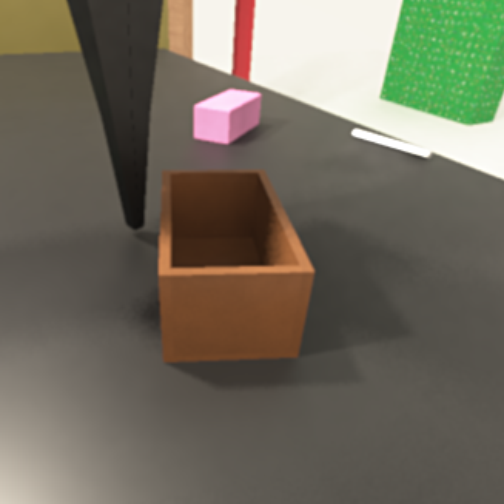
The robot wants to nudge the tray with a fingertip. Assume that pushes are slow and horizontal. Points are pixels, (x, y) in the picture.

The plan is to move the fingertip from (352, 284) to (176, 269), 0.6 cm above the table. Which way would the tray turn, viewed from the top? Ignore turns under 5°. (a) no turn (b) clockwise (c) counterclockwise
c
